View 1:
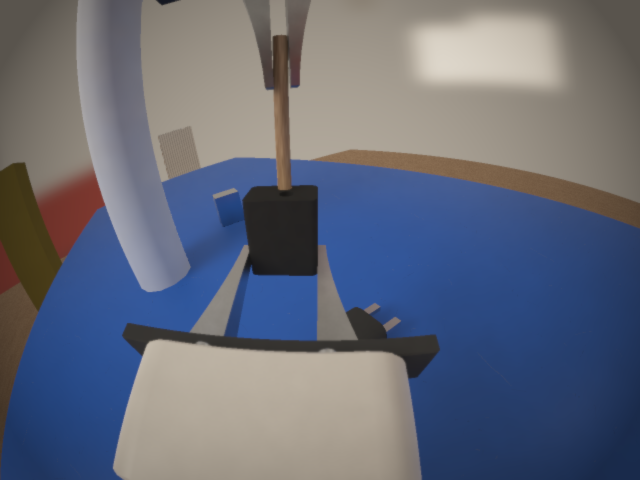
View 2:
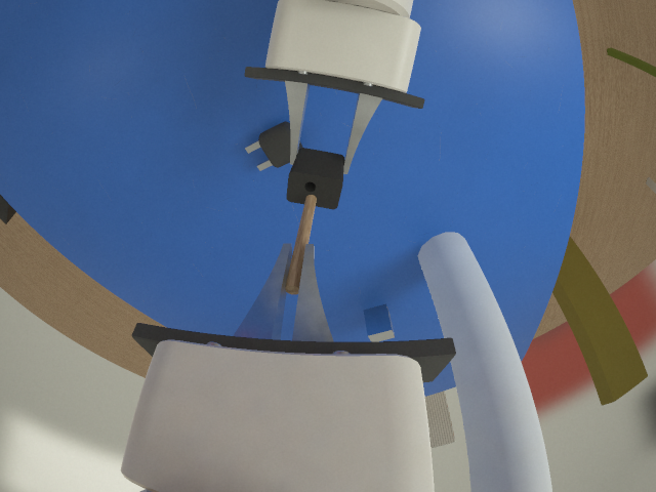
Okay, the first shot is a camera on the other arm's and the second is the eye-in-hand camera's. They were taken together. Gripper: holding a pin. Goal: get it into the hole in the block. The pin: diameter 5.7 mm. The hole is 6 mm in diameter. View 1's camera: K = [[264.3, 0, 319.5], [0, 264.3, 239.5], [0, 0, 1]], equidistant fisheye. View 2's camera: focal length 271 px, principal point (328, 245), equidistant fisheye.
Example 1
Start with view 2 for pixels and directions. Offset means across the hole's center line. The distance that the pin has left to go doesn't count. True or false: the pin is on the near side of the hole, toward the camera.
False
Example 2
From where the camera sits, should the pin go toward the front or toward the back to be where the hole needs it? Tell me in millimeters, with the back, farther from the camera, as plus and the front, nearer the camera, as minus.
-7 mm
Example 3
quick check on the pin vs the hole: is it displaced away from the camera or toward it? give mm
away from the camera, 7 mm
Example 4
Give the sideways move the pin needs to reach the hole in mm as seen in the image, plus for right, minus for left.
-2 mm
